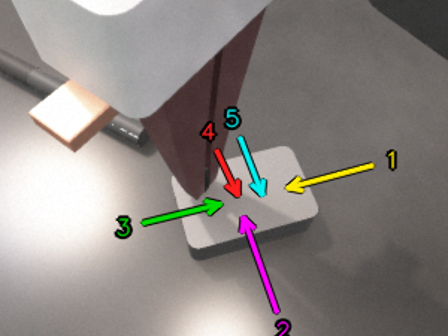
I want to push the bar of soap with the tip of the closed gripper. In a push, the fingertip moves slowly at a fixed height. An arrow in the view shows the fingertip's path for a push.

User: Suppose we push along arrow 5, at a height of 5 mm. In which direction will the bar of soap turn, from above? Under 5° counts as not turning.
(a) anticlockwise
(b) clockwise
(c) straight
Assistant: b
